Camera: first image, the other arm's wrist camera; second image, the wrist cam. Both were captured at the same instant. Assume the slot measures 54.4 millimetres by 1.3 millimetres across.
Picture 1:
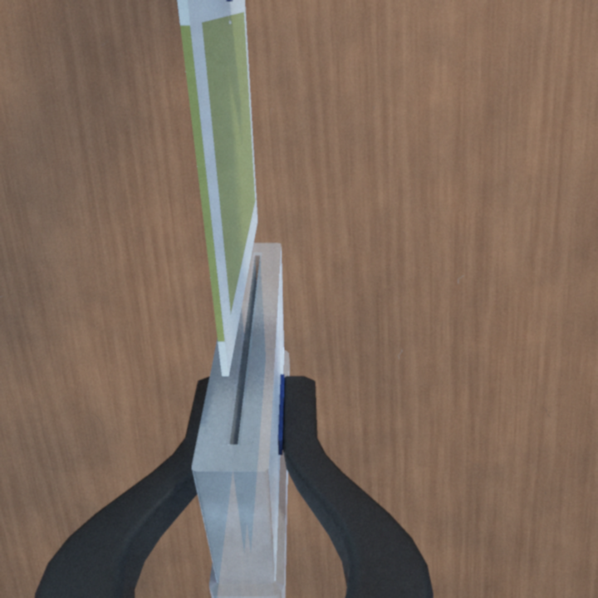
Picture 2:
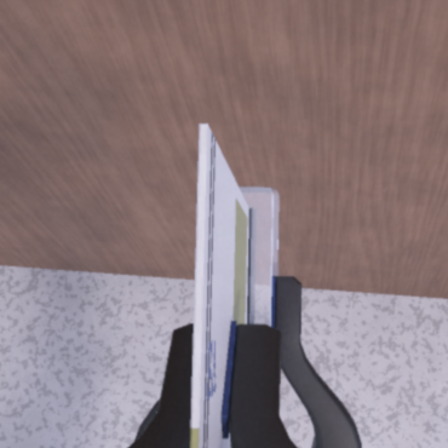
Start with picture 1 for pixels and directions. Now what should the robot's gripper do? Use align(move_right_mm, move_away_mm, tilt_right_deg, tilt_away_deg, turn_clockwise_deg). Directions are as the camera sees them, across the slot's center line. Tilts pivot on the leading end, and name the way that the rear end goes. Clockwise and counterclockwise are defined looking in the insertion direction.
align(0.0, 0.1, 0, -5, 0)
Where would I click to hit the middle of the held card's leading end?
(244, 279)
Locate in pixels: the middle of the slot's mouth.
(248, 326)
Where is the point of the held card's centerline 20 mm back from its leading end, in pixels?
(236, 170)
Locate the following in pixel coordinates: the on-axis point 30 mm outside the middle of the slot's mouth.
(236, 181)
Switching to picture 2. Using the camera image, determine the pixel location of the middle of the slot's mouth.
(246, 320)
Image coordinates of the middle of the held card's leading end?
(244, 327)
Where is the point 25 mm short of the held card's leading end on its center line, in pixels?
(236, 334)
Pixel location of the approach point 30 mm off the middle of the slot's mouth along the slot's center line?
(239, 341)
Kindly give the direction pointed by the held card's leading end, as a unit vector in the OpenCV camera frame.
[-0.03, 0.10, 0.99]
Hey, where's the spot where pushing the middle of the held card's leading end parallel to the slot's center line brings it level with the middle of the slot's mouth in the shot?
(247, 320)
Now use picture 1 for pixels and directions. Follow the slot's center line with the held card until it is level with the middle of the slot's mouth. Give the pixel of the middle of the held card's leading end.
(248, 327)
